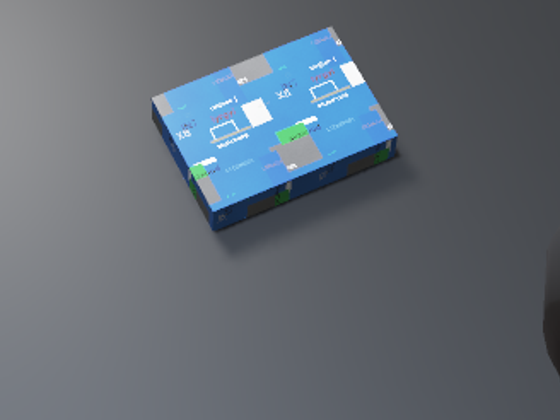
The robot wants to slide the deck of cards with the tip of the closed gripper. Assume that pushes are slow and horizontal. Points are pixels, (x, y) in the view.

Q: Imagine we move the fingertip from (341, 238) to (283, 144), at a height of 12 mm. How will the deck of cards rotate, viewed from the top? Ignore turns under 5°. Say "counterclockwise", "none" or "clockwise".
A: none
